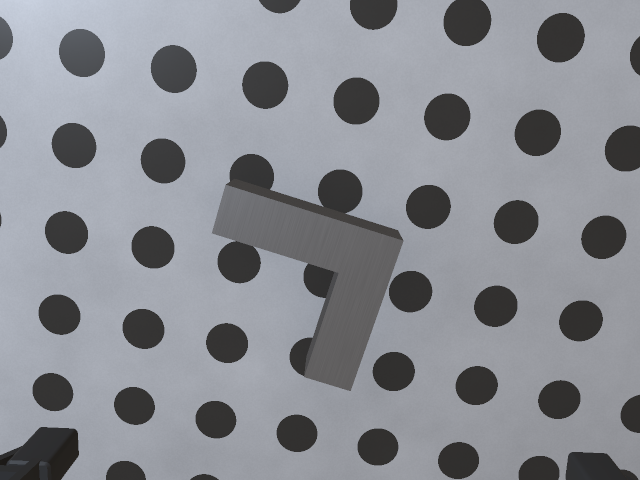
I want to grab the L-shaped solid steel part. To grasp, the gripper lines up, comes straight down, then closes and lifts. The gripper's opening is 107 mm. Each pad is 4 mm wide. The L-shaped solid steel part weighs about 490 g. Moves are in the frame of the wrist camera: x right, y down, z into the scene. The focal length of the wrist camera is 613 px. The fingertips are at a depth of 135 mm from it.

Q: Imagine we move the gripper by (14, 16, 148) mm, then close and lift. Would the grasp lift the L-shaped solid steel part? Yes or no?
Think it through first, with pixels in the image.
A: Open fingertips: (235, 372) and (467, 382)
Their height above the table: 8 mm
Way in: clear.
The fingers overlap it by 15 mm from their tips.
They meet a corner or a slope.
That's too steep for friction to hold.
Answer: No

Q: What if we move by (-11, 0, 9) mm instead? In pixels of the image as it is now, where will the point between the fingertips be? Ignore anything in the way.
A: (273, 440)

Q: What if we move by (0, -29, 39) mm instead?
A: (320, 304)
